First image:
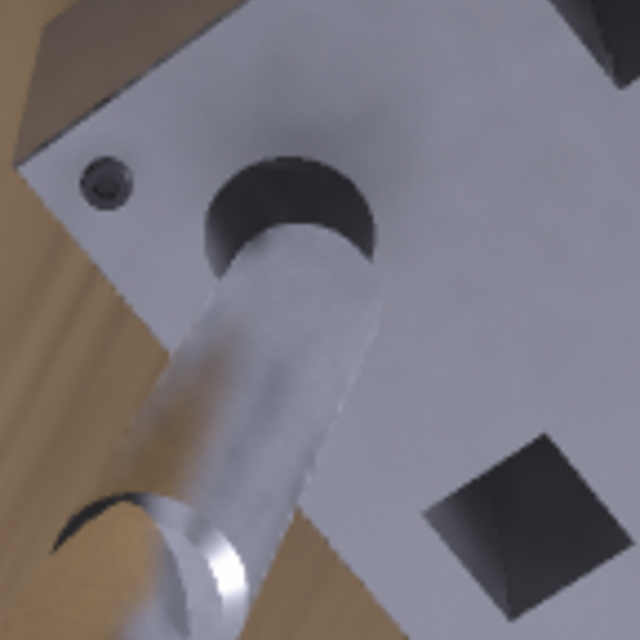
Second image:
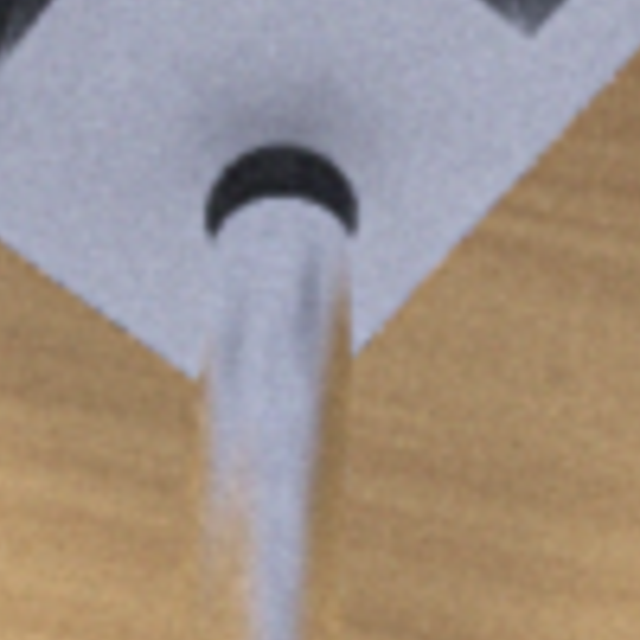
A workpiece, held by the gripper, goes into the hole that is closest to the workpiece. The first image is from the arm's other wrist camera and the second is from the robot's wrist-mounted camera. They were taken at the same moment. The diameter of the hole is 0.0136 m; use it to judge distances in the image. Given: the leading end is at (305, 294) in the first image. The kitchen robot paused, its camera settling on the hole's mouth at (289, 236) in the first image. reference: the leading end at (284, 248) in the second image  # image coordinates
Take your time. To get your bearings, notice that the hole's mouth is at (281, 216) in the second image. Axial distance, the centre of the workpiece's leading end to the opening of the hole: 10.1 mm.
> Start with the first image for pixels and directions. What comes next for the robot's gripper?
Swing the workpiece's rear end 10° to the right and 6° further from the camera, pivoting on its leading end. Move the workpiece 0.0012 m to the left. Then guide it straight in.
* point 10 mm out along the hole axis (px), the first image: (289, 289)
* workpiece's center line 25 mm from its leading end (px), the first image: (242, 411)
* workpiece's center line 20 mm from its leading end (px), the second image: (273, 395)
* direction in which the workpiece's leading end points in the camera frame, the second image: [0.07, -0.64, 0.77]
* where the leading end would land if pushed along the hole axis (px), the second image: (282, 203)
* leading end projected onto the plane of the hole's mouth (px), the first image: (304, 241)
